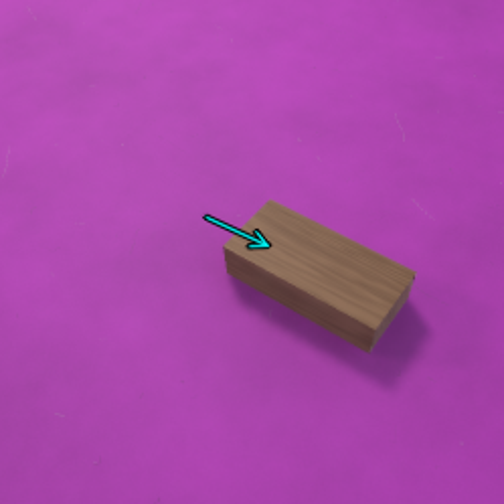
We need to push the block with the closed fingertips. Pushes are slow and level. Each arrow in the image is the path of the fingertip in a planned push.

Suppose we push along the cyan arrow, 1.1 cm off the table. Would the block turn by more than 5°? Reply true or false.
false

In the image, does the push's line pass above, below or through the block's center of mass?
Through it

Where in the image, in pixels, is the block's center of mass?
[317, 272]

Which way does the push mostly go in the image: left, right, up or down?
right
